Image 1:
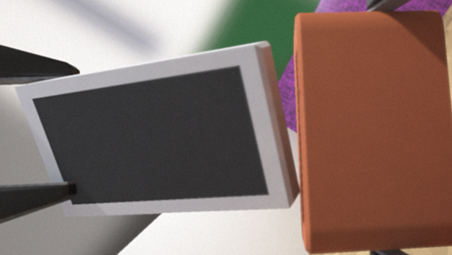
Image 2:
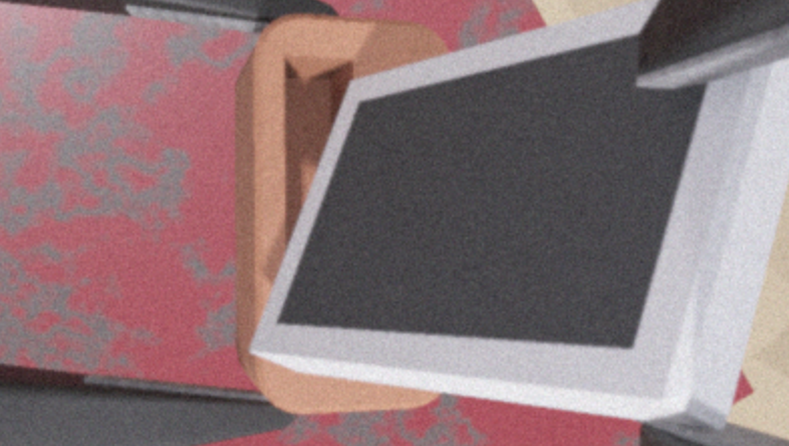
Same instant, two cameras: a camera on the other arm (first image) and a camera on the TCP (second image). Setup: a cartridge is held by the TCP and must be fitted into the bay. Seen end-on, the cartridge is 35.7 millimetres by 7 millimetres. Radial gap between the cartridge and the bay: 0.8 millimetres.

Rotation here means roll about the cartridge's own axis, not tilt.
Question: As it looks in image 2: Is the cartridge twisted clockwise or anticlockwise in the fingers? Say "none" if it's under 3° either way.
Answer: clockwise
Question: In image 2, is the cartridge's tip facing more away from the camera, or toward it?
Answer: away
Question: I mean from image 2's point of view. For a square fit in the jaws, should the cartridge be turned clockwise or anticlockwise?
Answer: anticlockwise
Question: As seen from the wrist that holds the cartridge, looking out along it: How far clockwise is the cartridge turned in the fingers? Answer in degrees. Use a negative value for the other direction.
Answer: 24
